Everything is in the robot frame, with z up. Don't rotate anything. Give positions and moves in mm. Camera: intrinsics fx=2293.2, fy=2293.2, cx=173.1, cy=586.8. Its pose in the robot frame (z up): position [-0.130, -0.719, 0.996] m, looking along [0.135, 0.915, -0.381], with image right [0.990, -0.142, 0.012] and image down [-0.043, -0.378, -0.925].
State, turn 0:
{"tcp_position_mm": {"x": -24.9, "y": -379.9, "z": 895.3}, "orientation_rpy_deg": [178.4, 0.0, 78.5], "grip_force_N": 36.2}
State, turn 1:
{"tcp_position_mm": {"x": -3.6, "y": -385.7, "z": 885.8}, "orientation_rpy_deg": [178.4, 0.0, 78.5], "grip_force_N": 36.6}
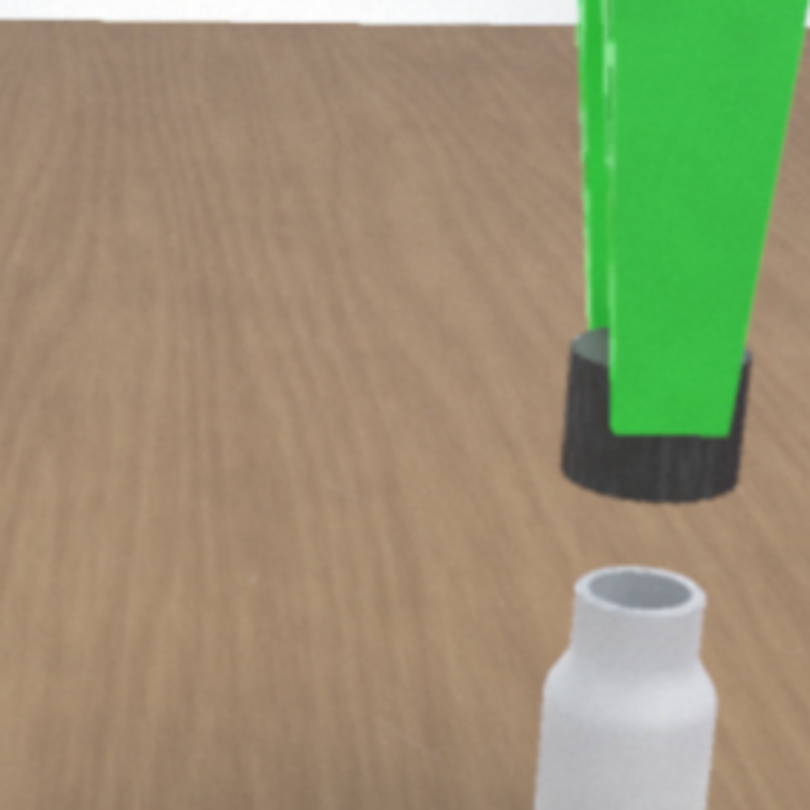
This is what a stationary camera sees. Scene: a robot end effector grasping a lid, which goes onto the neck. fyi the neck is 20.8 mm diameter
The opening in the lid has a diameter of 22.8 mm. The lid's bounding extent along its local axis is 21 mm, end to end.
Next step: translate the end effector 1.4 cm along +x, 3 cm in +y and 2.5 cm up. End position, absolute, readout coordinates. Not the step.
{"x": 10.4, "y": -355.7, "z": 910.8}

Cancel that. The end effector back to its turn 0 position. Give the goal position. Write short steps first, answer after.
Now at {"x": -3.6, "y": -385.7, "z": 885.8}
Move by {"x": -21.3, "y": 5.8, "z": 9.5}
x: -3.6 - 21.3 = -24.9
y: -385.7 + 5.8 = -379.9
z: 885.8 + 9.5 = 895.3
So: {"x": -24.9, "y": -379.9, "z": 895.3}

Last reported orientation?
[178.4, 0.0, 78.5]
